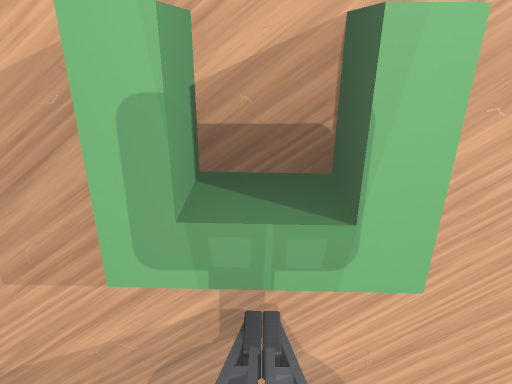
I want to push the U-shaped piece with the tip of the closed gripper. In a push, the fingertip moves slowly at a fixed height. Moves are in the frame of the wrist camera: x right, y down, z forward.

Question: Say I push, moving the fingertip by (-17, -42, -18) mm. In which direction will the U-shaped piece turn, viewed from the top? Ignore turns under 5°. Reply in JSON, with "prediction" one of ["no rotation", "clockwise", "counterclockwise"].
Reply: {"prediction": "clockwise"}

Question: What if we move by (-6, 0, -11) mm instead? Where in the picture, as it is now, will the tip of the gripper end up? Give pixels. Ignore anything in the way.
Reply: (242, 335)

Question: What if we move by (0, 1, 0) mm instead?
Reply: (262, 326)
